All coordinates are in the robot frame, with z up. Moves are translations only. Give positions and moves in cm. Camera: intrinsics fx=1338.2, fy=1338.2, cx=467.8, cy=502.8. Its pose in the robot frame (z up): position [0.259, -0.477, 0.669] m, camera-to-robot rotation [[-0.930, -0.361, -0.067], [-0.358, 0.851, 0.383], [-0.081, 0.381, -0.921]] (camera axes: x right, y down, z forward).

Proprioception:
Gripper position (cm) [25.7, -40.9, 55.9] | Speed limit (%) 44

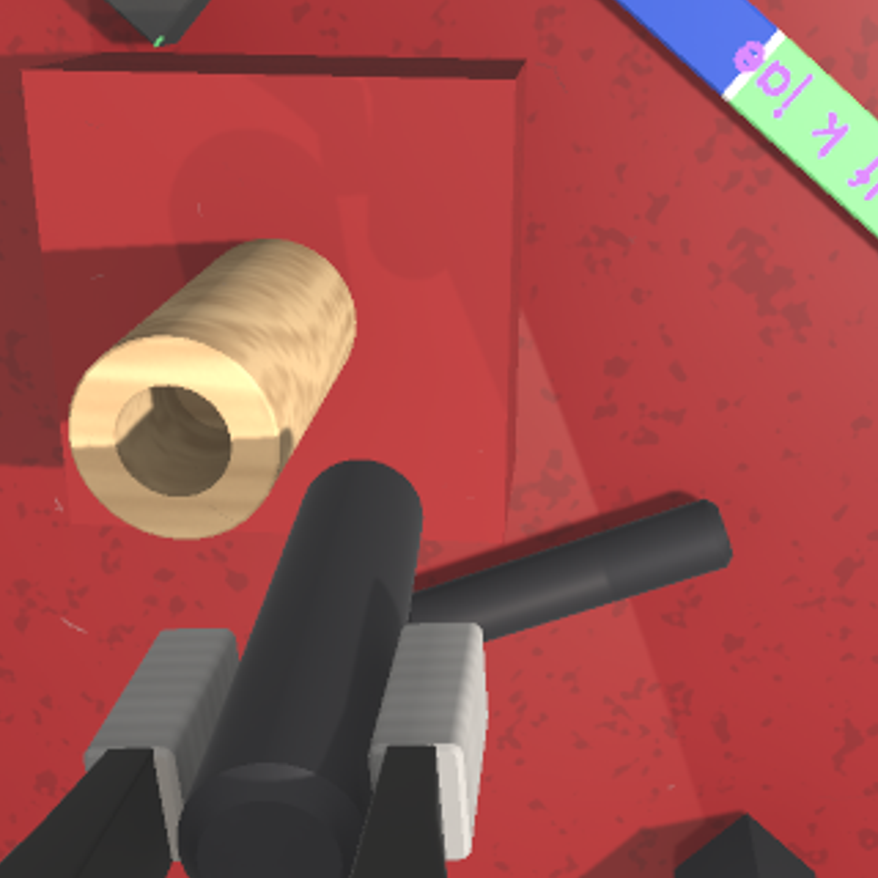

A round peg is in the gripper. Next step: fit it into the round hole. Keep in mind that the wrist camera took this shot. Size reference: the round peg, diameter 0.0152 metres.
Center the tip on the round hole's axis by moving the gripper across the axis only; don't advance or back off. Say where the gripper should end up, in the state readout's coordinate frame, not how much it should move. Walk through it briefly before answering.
Now at [25.7, -40.9, 55.9]
Move by [2.6, 0.5, 0.0]
x: 25.7 + 2.6 = 28.3
y: -40.9 + 0.5 = -40.4
z: 55.9 + 0.0 = 55.9
So: [28.3, -40.4, 55.9]
